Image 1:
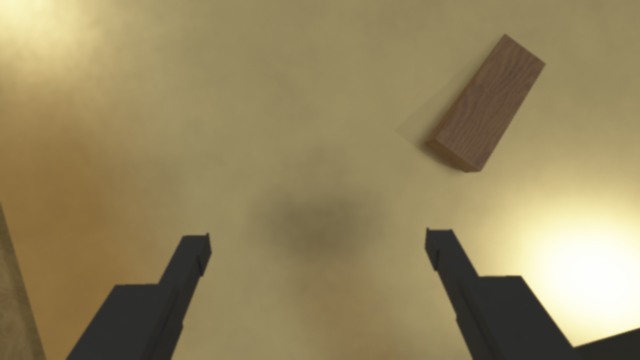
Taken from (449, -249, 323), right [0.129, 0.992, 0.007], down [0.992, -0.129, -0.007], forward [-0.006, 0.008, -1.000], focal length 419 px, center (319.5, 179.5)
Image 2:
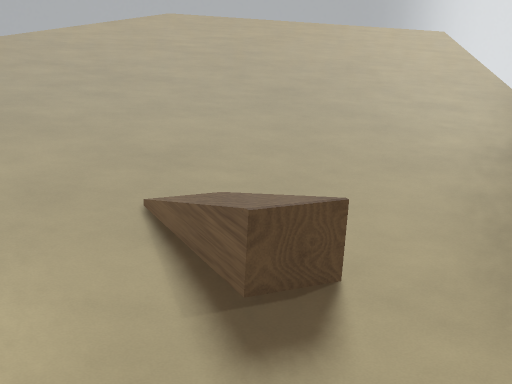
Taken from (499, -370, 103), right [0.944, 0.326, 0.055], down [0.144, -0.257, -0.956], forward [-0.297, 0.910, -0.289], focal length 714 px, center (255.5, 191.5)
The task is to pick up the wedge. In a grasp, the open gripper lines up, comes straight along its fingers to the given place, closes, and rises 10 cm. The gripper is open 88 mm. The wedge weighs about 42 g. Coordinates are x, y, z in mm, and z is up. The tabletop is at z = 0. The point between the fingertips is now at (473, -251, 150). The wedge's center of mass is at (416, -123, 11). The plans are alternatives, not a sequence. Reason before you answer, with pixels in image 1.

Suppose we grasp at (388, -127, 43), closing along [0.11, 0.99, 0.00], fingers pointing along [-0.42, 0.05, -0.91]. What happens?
Open fingertips: (419, 70) and (551, 67)
Their height above the table: 43 mm
Way in: clear.
Between the pads: nothing. They close 32 mm short of it.
Answer: The fingers miss it, and close on air.

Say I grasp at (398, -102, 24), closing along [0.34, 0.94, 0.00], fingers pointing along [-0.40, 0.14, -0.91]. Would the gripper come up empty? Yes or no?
Open fingertips: (451, 71) and (571, 98)
Their height above the table: 24 mm
Way in: clear.
Between the pads: nothing. They close 5 mm short of it.
Answer: Yes

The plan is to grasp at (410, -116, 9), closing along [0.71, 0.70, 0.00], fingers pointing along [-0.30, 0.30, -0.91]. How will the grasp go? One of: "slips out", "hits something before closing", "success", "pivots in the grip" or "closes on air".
Open fingertips: (439, 71) and (531, 143)
Their height above the table: 9 mm
Way in: clear.
The fingers overlap it by 16 mm from their tips.
Width at the pads: 38 mm
Once gripped, the pads press on it head-on.
Weight: about 42 g
Center of mass: (478, 116)
The pads can hold that.
Answer: success

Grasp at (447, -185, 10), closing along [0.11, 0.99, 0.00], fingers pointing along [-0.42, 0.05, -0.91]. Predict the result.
Open fingertips: (342, 170) and (459, 167)
Their height above the table: 10 mm
Way in: a finger hits the wedge at (479, 171).
Answer: A finger hits the wedge on the way in.

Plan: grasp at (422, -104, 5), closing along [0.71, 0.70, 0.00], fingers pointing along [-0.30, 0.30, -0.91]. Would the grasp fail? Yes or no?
Open fingertips: (455, 87) and (546, 158)
Their height above the table: 5 mm
Way in: clear.
The fingers overlap it by 22 mm from their tips.
Width at the pads: 39 mm
Once gripped, the pads press on it head-on.
Weight: about 42 g
Center of mass: (478, 116)
The pads can hold that.
Answer: No

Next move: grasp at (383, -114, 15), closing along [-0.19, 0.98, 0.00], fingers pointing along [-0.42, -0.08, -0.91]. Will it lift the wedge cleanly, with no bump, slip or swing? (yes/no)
Open fingertips: (430, 88) and (543, 51)
Their height above the table: 15 mm
Way in: clear.
The fingers overlap it by 4 mm from their tips.
They meet a corner or a slope.
That's too steep for friction to hold.
Answer: no
